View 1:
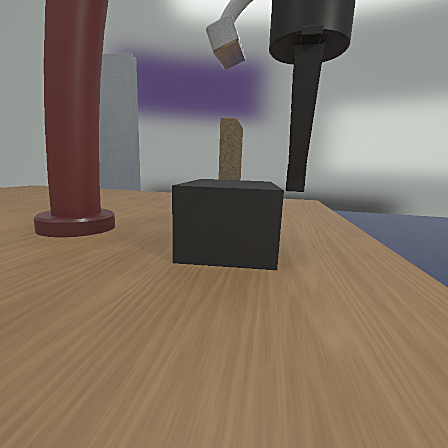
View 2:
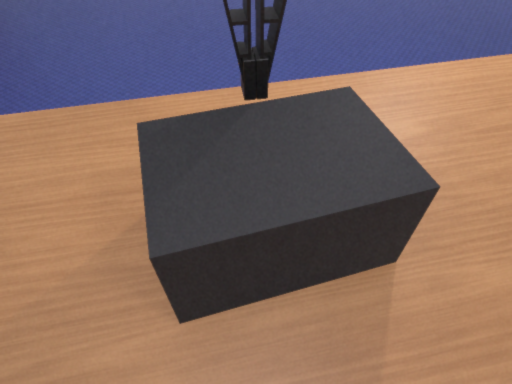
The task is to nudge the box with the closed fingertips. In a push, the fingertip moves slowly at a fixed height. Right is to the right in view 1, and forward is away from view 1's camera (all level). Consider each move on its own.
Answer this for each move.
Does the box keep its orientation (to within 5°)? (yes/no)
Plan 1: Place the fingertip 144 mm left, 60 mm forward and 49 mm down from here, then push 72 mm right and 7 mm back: no
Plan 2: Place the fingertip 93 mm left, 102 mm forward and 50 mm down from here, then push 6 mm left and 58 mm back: no
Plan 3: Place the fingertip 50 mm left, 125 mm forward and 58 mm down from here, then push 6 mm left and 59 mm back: yes
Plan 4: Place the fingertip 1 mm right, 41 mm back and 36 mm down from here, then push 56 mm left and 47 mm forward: no
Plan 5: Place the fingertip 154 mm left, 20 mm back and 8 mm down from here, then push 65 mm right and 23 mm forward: yes
